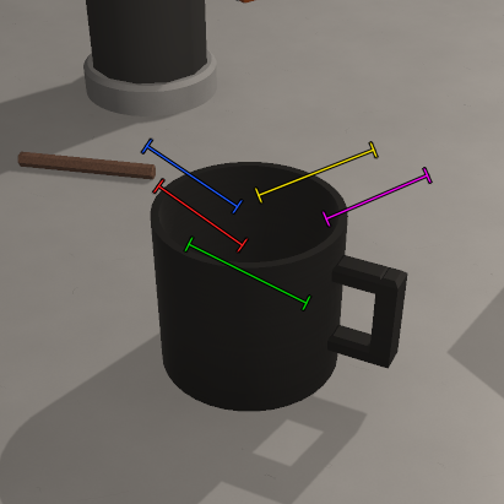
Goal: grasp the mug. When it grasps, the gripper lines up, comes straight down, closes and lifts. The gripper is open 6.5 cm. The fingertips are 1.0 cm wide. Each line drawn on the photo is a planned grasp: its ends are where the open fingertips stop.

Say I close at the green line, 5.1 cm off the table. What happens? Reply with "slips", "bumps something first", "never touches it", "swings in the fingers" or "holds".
bumps something first
